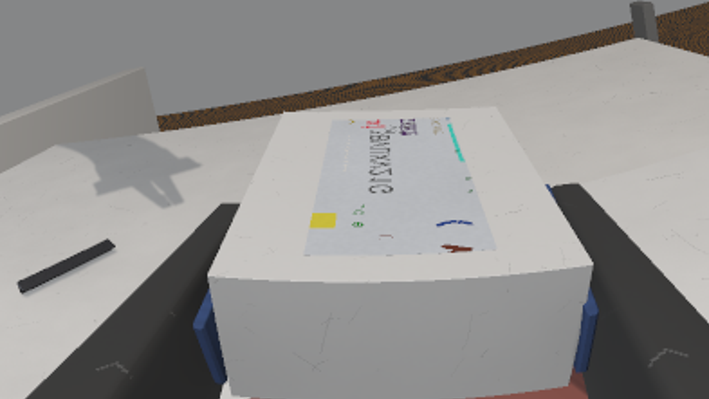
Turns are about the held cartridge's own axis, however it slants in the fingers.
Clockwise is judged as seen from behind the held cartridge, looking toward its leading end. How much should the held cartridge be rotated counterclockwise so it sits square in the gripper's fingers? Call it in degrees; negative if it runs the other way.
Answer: 4
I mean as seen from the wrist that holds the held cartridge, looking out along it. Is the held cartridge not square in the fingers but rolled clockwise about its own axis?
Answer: yes
